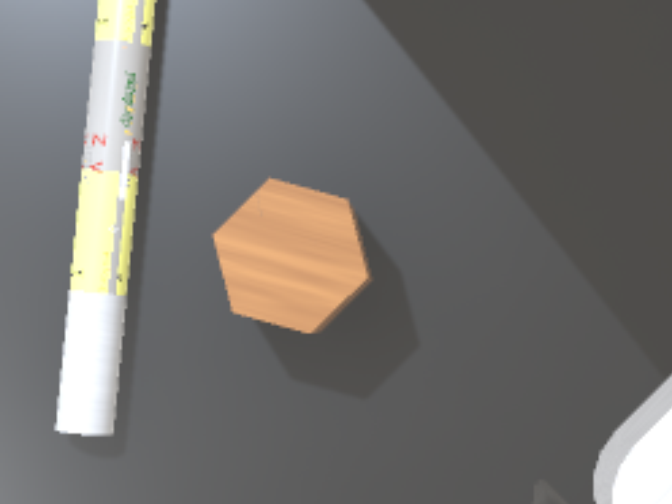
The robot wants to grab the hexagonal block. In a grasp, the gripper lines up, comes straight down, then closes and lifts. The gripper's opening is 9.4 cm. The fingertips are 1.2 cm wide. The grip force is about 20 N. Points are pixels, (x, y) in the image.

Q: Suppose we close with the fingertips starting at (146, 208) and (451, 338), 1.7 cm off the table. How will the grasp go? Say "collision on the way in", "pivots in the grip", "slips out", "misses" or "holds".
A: holds
